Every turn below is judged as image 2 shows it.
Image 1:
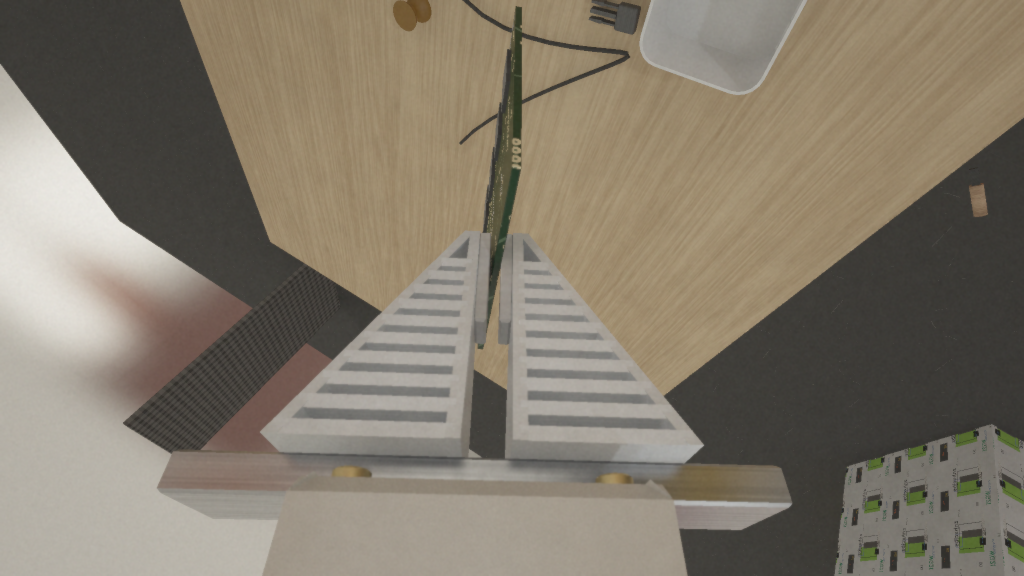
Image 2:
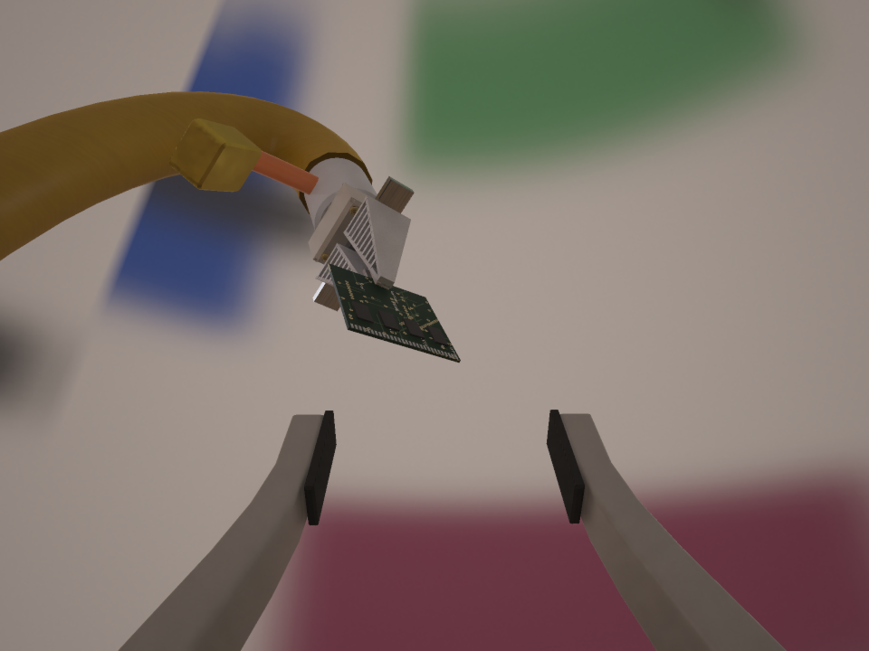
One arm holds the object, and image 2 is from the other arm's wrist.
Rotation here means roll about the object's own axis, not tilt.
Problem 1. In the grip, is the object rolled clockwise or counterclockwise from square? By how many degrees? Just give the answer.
Counterclockwise, 6 degrees
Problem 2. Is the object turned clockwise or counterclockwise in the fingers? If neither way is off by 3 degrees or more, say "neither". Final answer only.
Counterclockwise
